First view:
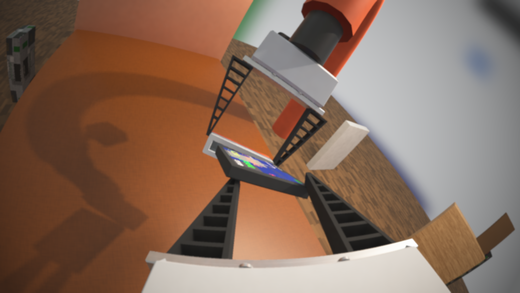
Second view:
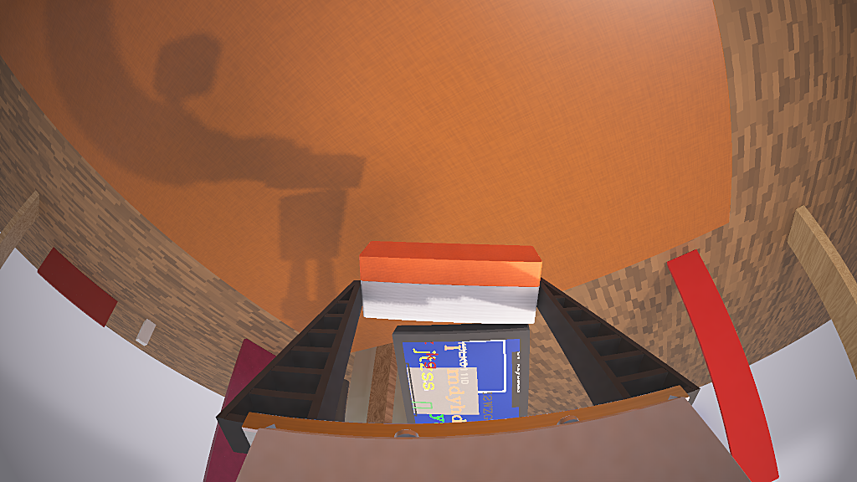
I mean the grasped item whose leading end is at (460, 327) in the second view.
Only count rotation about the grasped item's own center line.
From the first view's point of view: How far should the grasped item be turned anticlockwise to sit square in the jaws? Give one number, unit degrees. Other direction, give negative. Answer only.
21

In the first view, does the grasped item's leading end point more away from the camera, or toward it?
Away

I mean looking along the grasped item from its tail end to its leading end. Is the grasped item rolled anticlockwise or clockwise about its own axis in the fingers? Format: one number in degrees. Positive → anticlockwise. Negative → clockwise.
-21

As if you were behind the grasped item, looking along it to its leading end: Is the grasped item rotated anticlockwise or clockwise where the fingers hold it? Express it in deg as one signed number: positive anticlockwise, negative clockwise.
-21
